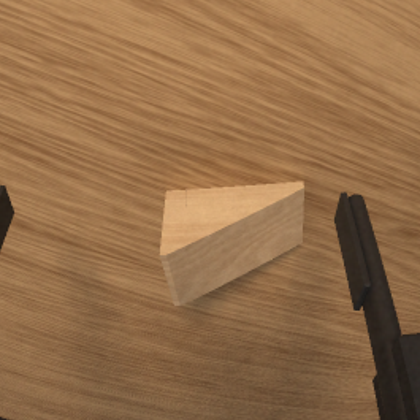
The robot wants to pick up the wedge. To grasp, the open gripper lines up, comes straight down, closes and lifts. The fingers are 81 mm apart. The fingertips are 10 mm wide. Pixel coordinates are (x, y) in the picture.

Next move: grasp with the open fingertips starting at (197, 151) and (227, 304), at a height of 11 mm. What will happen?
It's held firmly, and lifts cleanly.
